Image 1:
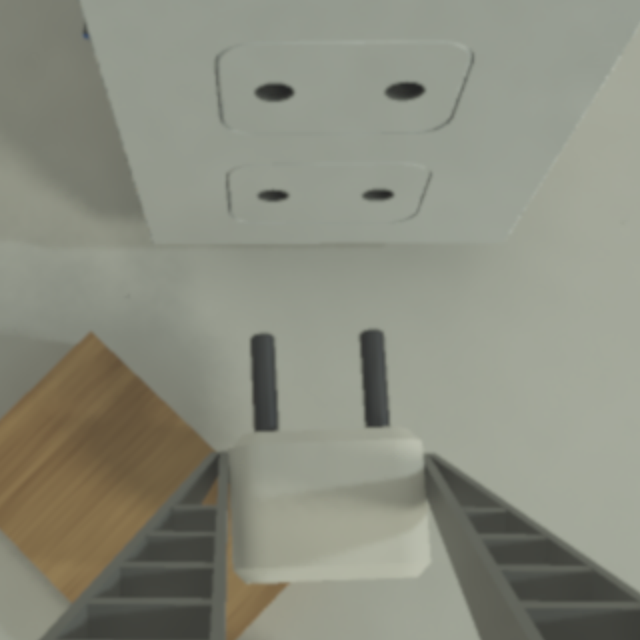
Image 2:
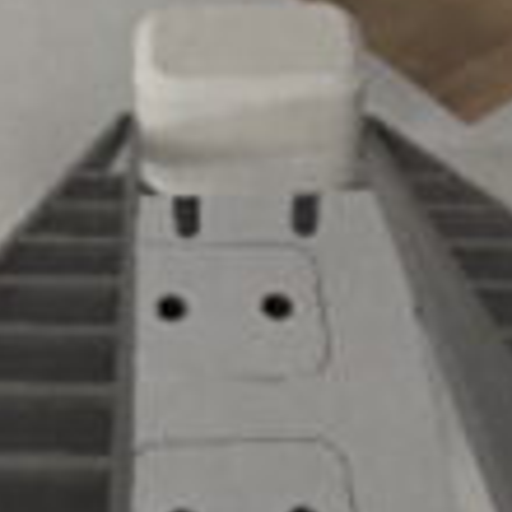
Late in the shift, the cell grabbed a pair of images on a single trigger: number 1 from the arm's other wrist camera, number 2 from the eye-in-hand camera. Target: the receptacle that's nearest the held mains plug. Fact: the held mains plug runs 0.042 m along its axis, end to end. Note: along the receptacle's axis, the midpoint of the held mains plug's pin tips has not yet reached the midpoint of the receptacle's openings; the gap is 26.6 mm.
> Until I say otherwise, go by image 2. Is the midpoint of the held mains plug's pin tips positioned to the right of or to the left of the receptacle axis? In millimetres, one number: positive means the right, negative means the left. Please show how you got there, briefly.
Tip at (245, 229), receptacle at (224, 307)
Gap along the axis ≈ 26.6 mm
Pushed straight in, it lands at (236, 320)
Its miss has a component of 13.2 px to the right
Scale that way ≈ 5.62 px/mm
Offset = 13.2 / 5.62 = 2.3 mm
Answer: 2.3

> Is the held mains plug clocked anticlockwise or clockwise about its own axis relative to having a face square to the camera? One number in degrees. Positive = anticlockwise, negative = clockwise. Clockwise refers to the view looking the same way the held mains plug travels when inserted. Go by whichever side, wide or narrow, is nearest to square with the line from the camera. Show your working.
Across its tip, its midline runs from (174, 230) to (316, 227)
Square to the camera, that would run from (174, 226) to (317, 231)
So it's rolled about 4° anticlockwise
Answer: 4

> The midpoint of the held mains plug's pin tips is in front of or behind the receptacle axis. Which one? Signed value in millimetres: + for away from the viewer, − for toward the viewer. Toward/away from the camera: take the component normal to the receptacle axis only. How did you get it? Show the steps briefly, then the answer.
Image 2: tip at (245, 229), receptacle at (224, 307)
Image 1: tip at (316, 333), receptacle at (325, 195)
Let g be the gap along the axis, d the offset away from image 2's camera, and s the offset to the right in image 2
s ≈ 2.4 mm
In image 2 it looks 12.7 mm out along the axis: 0.55 g + 0.83 d - 0.01 s = 12.7
In image 1 it looks 23.6 mm out along the axis: 0.93 g + 0.37 d - 0.08 s = 23.6
Solving: g = 26.5 mm, d = -2.2 mm
Answer: -2.2

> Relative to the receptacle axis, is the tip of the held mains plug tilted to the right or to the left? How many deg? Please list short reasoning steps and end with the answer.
Tip at (245, 229)
30 mm back along its center line: (248, 100)
If it were straight, that would be at (258, 104)
The difference has a component of 10.0 px to the left
At about 6.85 px/mm, that's 10.0 / 6.85 = 1.5 mm
Its back end leans asin(1.5 / 30) = 3° that way, so its tip points to the right
Answer: Right, 3°

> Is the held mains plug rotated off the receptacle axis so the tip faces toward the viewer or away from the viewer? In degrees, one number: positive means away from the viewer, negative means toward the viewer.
-1

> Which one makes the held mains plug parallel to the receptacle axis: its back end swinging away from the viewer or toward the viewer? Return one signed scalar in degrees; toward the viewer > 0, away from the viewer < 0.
1

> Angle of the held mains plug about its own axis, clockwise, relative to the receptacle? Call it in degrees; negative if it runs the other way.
2
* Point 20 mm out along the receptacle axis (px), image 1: (326, 301)
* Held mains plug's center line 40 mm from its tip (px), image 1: (329, 567)
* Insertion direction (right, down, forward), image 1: [0.01, -0.97, 0.22]
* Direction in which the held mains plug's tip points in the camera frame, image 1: [-0.04, -0.98, 0.20]
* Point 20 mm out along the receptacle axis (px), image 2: (230, 240)
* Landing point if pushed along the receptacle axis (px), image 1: (315, 189)
